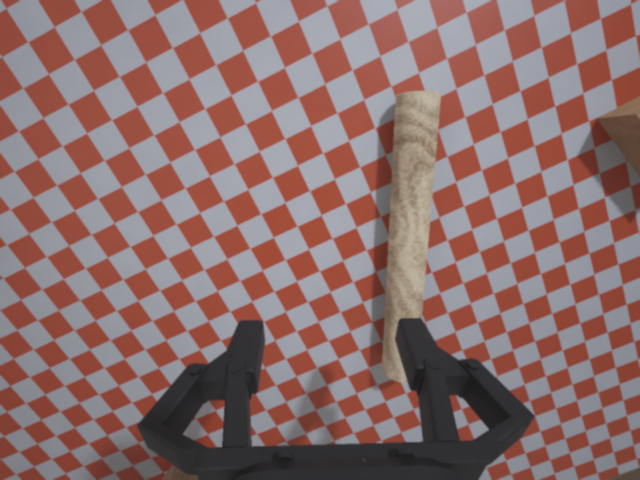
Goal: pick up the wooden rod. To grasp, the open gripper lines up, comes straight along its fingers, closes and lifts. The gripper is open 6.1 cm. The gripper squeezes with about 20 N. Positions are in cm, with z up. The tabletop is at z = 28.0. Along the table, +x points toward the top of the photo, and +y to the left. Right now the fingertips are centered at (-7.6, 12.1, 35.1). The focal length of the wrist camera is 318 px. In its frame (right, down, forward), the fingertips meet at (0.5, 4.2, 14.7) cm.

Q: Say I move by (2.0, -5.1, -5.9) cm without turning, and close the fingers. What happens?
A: It's held firmly, and lifts cleanly.

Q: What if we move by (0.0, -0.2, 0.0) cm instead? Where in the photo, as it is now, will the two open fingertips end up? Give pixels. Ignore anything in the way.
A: (268, 332) and (399, 330)

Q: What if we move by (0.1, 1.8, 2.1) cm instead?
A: (211, 359) and (365, 356)

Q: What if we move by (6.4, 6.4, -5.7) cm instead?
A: (159, 178) and (267, 178)
